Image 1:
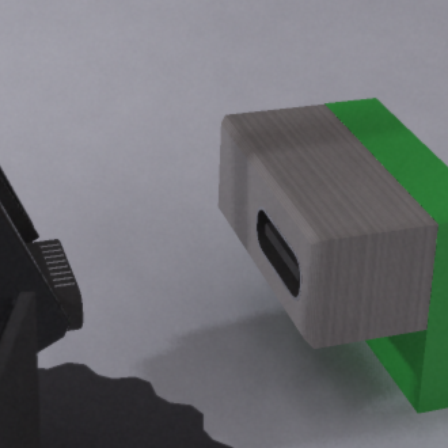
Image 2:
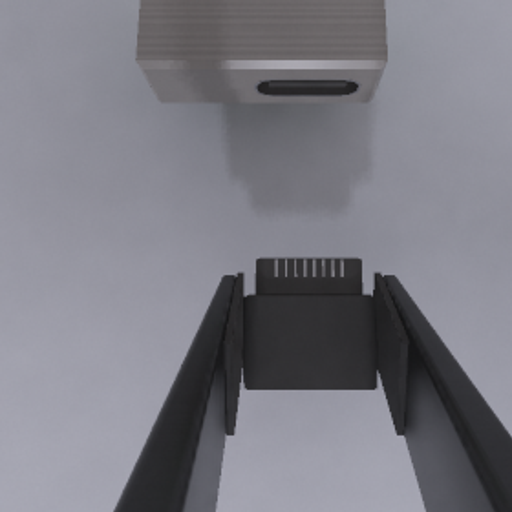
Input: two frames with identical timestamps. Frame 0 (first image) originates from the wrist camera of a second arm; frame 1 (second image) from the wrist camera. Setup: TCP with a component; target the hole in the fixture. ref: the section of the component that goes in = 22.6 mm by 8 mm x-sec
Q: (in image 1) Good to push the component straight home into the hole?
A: Yes. It's lined up and straight, so slide it straight in.
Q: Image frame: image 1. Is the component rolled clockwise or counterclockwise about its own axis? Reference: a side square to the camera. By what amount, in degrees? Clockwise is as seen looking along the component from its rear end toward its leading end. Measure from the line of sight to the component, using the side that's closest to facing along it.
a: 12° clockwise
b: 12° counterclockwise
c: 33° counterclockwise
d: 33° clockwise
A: d
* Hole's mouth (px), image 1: x=277, y=252
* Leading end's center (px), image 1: x=70, y=282
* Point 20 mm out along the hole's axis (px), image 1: x=176, y=266
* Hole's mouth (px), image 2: x=307, y=87
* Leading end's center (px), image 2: x=308, y=259
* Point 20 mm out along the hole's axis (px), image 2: x=308, y=170
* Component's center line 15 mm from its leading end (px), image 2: x=309, y=332
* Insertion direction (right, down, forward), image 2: [0.00, -0.96, 0.26]
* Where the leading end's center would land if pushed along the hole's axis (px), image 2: x=306, y=88
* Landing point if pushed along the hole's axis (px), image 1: x=277, y=252
